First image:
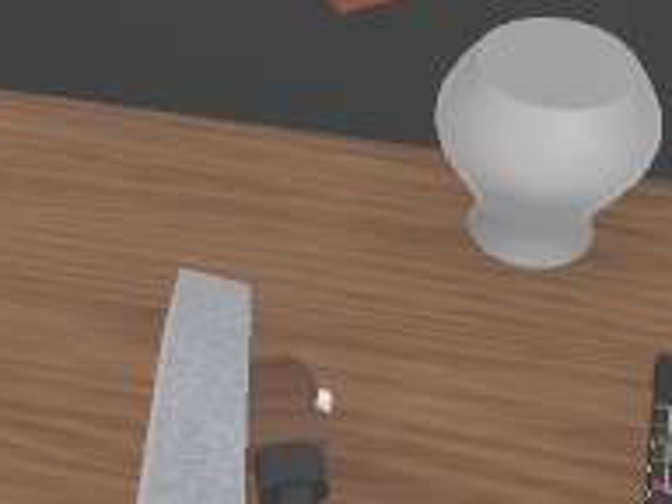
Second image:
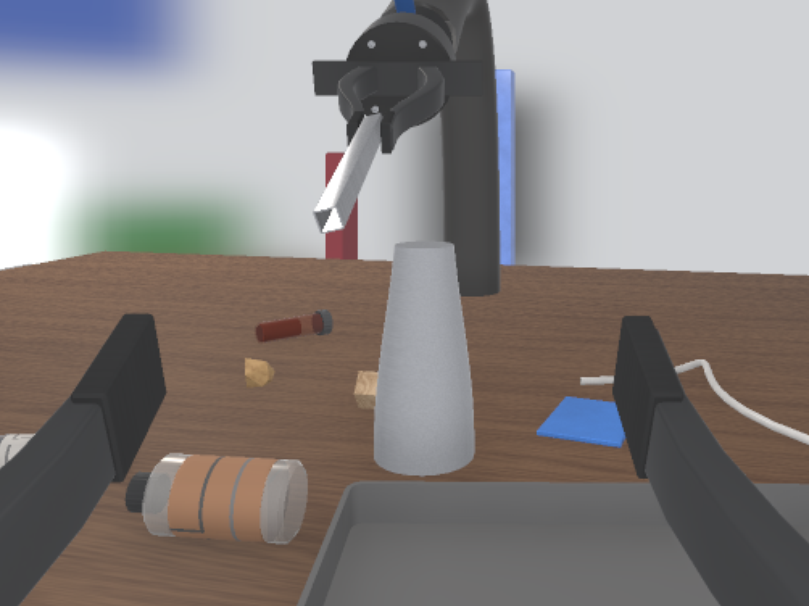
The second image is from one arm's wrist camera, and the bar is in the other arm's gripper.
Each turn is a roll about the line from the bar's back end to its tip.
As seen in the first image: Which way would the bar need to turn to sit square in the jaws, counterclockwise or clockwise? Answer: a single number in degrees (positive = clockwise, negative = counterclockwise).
-14
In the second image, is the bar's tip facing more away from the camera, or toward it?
toward
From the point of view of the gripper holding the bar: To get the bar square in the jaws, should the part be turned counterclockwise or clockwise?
counterclockwise
